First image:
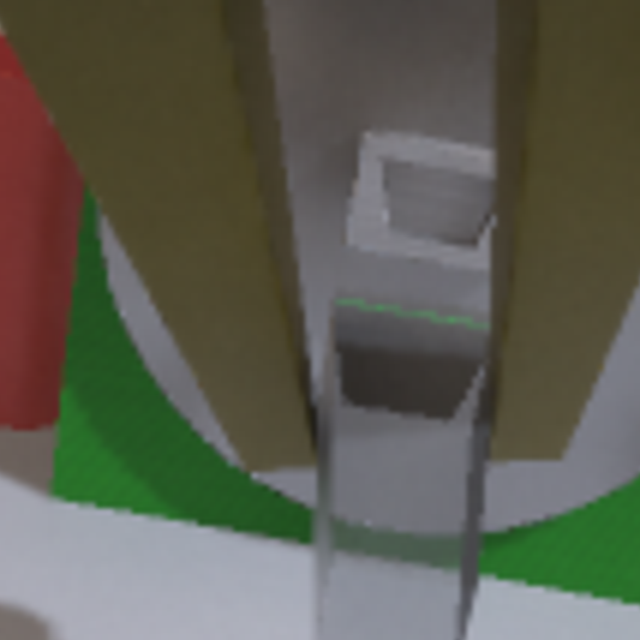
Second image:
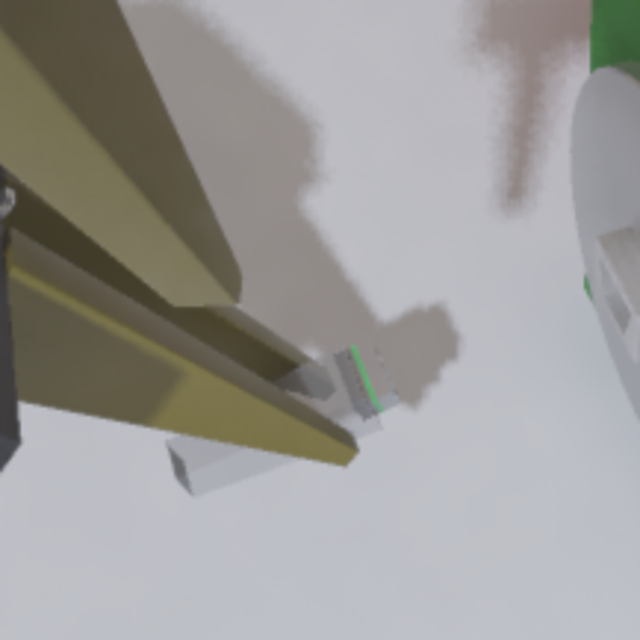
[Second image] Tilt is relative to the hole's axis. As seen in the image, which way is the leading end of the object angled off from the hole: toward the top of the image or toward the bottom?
top
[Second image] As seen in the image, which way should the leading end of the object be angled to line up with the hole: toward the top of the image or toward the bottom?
bottom
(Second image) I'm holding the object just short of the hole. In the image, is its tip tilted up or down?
Up
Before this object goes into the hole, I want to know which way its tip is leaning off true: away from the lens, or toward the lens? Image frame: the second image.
Toward the lens
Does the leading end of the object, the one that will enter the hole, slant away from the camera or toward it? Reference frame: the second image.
toward
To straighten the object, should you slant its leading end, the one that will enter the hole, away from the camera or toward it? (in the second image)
away
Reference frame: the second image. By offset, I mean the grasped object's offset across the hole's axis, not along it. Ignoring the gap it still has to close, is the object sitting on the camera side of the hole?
No
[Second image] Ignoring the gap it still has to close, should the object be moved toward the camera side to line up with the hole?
Yes
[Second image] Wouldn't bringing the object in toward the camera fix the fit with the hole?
Yes
